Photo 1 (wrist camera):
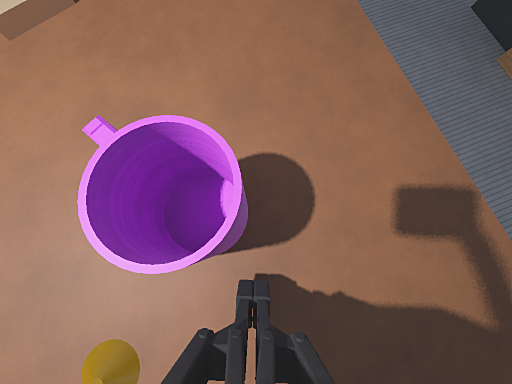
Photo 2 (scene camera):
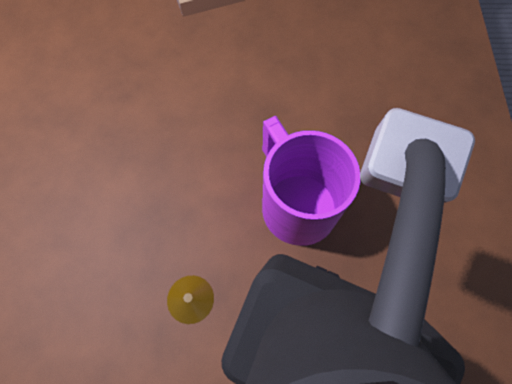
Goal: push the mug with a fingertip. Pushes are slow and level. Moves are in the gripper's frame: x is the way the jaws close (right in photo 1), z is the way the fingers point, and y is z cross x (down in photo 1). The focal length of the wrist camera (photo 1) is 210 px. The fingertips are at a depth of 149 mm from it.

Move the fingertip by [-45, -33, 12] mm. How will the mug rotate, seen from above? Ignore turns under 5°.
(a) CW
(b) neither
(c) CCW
a

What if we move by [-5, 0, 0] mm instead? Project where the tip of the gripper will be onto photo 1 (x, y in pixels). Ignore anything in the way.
[246, 293]
